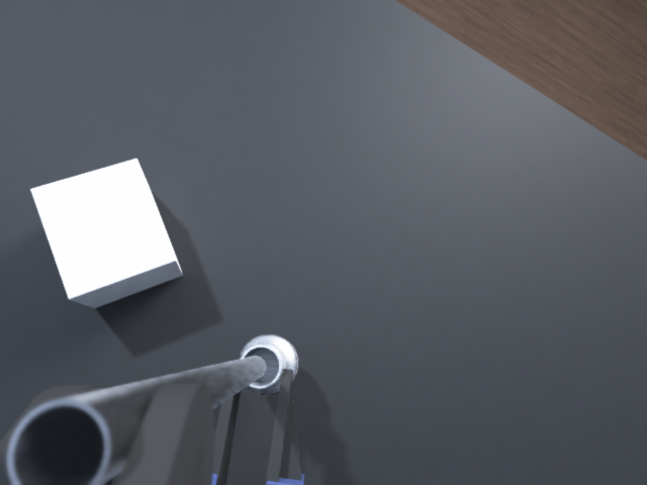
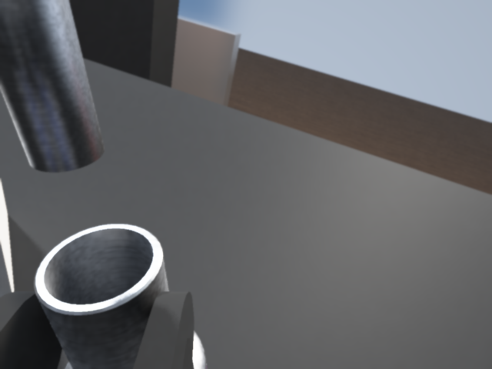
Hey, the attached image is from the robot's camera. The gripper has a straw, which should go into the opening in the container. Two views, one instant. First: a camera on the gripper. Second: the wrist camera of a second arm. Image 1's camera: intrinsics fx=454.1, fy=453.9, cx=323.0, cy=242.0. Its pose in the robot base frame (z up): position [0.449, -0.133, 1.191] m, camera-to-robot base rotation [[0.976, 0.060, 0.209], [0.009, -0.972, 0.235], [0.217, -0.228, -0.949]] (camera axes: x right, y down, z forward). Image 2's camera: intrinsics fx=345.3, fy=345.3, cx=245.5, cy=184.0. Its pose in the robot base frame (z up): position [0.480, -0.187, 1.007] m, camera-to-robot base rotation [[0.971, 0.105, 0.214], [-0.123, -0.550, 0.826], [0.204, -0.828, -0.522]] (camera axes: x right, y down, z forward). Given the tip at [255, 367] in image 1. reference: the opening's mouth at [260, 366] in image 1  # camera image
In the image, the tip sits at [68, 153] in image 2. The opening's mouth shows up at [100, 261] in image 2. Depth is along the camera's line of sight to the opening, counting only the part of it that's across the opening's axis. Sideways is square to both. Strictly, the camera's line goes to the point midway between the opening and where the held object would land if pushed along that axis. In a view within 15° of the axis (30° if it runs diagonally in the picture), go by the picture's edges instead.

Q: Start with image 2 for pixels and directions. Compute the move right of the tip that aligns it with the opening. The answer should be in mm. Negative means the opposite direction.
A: 0
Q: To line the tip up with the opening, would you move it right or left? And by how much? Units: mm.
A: 0 mm
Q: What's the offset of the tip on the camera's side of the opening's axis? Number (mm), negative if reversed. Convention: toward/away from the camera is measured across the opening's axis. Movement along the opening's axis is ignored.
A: 0
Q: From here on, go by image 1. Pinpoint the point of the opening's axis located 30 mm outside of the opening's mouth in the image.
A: [252, 368]
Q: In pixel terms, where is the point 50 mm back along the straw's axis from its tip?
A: [237, 375]
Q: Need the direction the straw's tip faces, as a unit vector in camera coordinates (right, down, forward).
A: [-0.03, 0.22, 0.98]
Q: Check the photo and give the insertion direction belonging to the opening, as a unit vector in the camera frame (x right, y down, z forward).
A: [-0.02, 0.23, 0.97]
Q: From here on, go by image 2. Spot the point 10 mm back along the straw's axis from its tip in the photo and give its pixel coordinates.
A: [47, 86]
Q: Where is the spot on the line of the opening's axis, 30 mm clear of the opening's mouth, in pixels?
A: [51, 101]
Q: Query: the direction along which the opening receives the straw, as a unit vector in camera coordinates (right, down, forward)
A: [-0.01, 0.83, 0.55]
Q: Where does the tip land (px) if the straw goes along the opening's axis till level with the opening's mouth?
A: [101, 260]
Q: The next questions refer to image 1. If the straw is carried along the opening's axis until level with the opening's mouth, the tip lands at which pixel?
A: [260, 365]
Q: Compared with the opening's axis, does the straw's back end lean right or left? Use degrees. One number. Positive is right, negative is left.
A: 0
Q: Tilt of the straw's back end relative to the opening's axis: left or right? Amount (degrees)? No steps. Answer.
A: 0°
